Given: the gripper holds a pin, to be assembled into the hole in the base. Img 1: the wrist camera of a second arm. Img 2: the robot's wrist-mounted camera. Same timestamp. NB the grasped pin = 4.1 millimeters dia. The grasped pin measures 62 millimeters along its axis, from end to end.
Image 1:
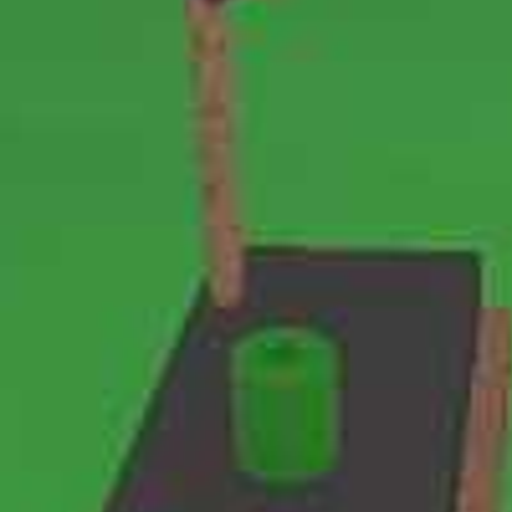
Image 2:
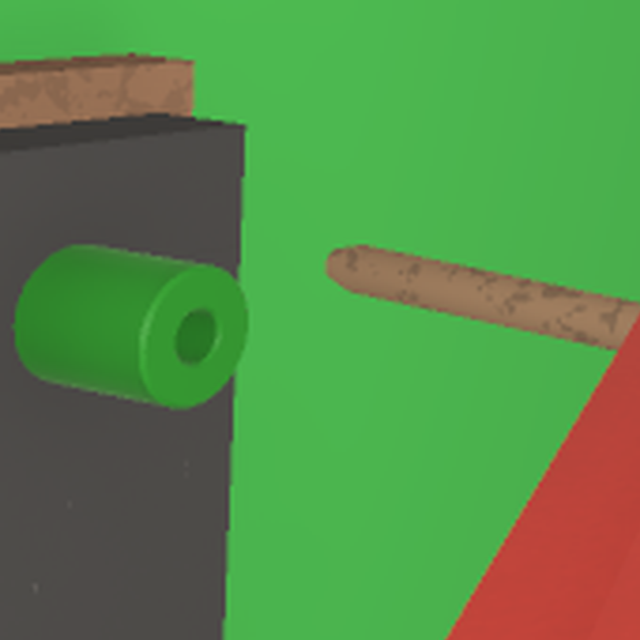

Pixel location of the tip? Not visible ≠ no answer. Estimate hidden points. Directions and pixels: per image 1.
(226, 300)

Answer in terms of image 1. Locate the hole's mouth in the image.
(281, 351)

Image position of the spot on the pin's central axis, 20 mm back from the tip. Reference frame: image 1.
(213, 130)

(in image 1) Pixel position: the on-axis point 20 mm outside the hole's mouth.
(271, 196)

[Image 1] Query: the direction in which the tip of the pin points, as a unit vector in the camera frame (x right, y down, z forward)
[0.03, 0.87, 0.49]

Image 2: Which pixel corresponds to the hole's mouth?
(198, 337)

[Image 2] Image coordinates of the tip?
(335, 263)

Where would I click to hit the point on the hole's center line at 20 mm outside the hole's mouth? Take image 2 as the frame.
(385, 373)

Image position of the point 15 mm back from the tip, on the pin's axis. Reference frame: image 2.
(478, 294)

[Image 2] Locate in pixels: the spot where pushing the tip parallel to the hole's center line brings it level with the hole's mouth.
(240, 247)

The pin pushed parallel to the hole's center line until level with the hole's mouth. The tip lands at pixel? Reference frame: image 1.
(233, 381)

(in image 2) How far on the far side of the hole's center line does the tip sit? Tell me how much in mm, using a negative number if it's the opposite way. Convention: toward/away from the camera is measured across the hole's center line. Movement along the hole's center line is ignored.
2.1

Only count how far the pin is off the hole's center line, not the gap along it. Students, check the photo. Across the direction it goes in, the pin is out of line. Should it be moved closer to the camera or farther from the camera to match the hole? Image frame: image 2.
Closer

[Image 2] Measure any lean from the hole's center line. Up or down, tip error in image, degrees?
Up 2°

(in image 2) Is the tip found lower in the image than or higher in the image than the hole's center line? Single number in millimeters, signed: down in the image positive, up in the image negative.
-8.1

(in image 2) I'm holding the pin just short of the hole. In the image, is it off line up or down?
up
